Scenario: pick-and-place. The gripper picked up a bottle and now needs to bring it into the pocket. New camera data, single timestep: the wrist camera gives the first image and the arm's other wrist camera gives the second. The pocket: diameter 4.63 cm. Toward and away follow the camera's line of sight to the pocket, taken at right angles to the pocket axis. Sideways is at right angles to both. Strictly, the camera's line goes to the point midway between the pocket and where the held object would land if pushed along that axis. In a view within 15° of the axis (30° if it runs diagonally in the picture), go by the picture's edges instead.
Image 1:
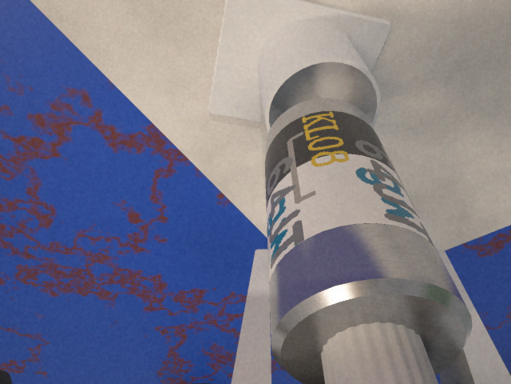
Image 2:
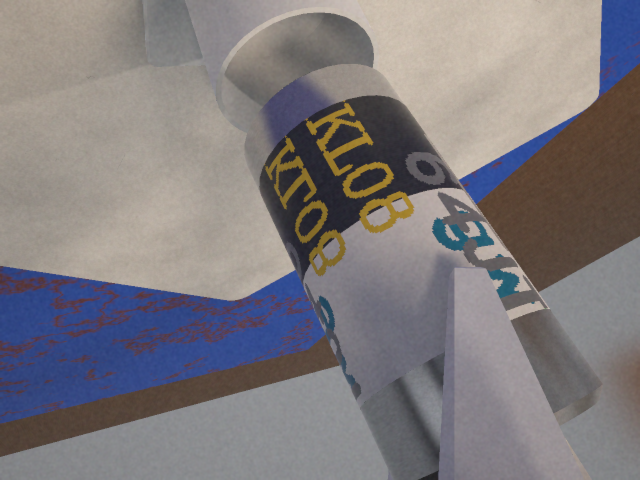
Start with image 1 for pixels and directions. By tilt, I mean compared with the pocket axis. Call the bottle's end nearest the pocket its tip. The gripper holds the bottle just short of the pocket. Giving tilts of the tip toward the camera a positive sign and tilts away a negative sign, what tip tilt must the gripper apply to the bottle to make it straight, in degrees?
+6°
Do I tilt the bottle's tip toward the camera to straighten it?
Yes.
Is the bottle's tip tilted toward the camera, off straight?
No.
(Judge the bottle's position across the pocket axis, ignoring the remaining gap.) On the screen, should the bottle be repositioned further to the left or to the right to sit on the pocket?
It should be repositioned further to the right.
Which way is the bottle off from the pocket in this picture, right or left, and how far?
Left, 5.8 mm
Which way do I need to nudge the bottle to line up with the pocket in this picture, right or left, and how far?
Right, 5.8 mm
